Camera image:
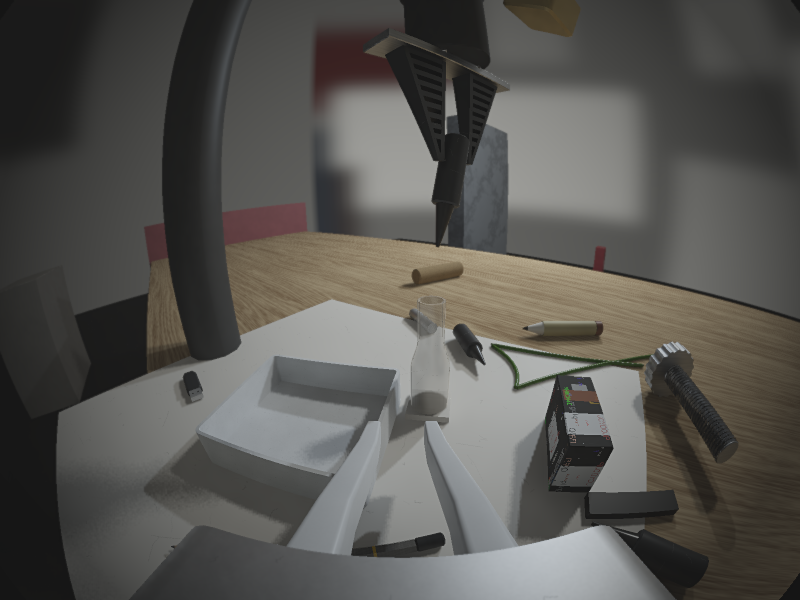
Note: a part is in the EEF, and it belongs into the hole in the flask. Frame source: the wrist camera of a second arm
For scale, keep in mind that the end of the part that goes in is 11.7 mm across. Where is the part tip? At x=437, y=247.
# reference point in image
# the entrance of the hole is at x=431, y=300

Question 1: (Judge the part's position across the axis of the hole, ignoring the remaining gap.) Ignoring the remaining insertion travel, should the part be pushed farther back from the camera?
No.
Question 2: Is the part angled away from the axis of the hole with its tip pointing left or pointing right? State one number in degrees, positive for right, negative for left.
-11
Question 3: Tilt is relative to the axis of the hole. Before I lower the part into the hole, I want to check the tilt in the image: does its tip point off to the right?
No
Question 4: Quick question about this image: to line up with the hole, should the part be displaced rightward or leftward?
It should be displaced leftward.
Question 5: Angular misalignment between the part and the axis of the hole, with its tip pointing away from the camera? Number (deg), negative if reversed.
-13
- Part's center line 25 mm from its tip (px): x=444, y=207
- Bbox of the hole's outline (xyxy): [419, 296, 443, 304]
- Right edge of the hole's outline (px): x=443, y=300
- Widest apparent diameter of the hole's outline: 24 px
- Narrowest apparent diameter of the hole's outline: 8 px
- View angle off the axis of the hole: 70°
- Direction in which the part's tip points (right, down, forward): [-0.18, 0.98, 0.10]
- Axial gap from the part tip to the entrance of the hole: 3.29 cm
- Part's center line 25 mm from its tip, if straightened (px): x=437, y=206
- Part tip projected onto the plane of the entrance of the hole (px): x=436, y=298
